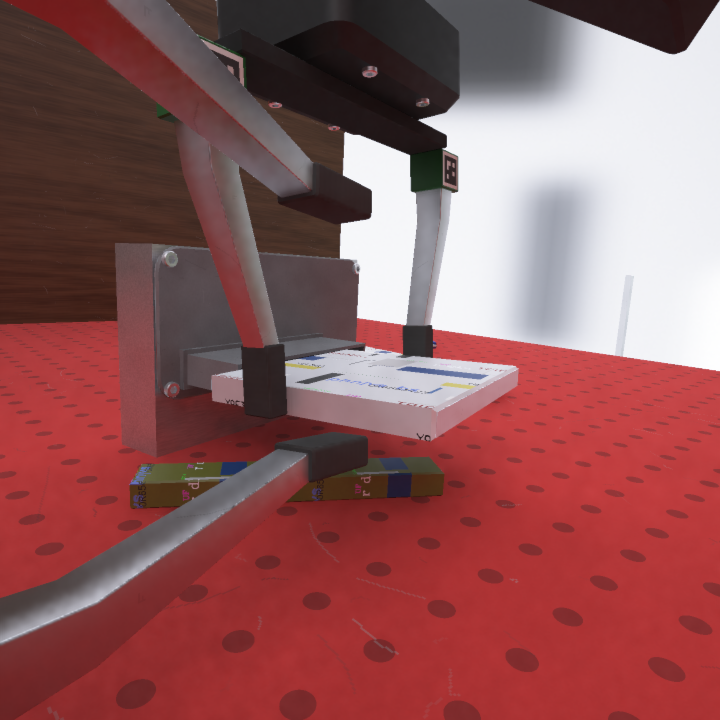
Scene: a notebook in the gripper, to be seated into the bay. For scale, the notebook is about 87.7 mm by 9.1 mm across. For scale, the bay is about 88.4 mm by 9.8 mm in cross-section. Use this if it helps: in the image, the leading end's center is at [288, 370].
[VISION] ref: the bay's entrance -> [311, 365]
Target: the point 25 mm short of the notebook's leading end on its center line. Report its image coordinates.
[337, 377]

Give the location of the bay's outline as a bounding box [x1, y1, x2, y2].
[240, 346, 363, 392]

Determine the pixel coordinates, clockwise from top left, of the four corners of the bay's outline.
[240, 367], [363, 346], [362, 364], [240, 392]

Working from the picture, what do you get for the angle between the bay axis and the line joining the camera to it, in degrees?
52

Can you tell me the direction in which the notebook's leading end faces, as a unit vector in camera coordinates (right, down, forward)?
[-0.86, -0.09, 0.51]

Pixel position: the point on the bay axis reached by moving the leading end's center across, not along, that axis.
[319, 367]

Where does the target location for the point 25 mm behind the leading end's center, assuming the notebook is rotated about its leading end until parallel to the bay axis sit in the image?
[335, 379]

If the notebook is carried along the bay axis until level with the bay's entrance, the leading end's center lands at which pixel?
[280, 369]

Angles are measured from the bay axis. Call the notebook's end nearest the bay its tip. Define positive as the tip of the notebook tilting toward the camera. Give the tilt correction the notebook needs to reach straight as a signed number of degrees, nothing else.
-2

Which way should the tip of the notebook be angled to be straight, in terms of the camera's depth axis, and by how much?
Away from the camera, 2°

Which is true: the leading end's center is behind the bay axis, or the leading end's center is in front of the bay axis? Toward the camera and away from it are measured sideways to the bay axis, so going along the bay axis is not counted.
in front

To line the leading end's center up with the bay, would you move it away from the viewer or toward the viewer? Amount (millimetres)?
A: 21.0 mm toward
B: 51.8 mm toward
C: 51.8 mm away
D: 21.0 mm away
D

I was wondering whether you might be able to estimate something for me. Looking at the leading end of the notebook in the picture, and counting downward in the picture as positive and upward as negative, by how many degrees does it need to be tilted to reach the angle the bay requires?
-3°

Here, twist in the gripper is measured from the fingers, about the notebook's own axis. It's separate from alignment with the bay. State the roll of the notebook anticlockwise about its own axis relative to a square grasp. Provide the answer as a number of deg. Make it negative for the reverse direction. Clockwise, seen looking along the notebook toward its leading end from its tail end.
0
